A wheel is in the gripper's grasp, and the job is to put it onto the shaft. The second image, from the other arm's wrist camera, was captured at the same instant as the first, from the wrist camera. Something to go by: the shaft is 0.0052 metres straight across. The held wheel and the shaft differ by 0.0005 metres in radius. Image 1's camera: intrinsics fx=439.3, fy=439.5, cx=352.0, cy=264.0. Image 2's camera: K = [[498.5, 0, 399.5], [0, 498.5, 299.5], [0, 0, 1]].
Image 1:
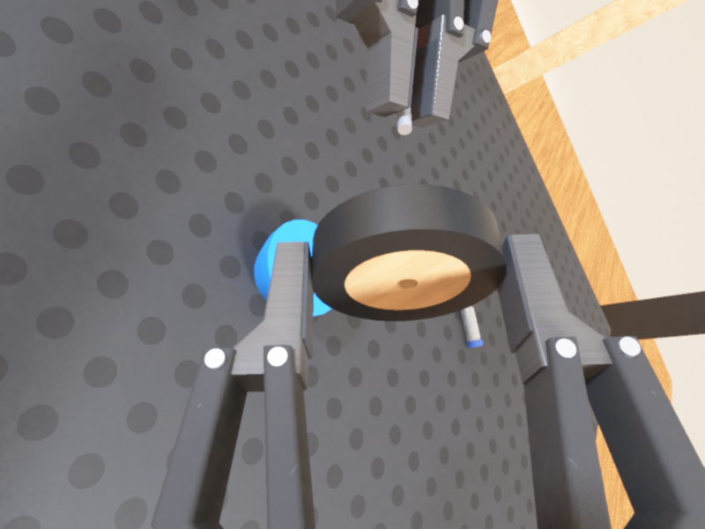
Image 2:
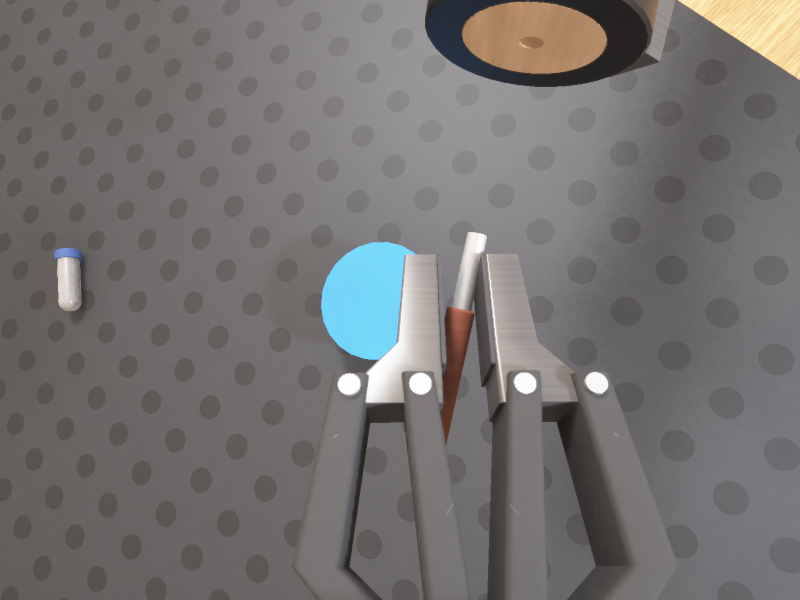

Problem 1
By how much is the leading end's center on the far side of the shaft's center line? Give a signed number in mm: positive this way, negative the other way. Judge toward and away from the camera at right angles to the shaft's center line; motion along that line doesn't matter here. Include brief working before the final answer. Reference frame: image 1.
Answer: Image 1: leading end at x=403, y=242, shaft at x=404, y=129
Image 2: leading end at x=531, y=42, shaft at x=477, y=234
Let g be the gap along the axis, d the offset away from image 1's camera, and s the offset to the right in image 1
s ≈ -2.5 mm
In image 1 it looks 33.4 mm out along the axis: 0.68 g + 0.73 d + 0.01 s = 33.4
In image 2 it looks 50.6 mm out along the axis: 0.99 g - 0.1 d + 0.09 s = 50.6
Solving: g = 51.2 mm, d = -1.9 mm
Final answer: -1.9
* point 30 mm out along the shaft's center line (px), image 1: x=408, y=192
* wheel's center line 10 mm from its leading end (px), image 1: x=405, y=270
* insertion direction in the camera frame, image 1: [0.02, -0.87, 0.50]
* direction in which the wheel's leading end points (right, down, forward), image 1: [-0.02, -0.86, 0.50]
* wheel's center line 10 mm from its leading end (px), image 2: x=538, y=3
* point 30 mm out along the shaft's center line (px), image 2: x=501, y=120
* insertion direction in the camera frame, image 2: [-0.21, 0.98, 0.02]
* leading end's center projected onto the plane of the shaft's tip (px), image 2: x=489, y=236
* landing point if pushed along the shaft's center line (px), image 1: x=398, y=125
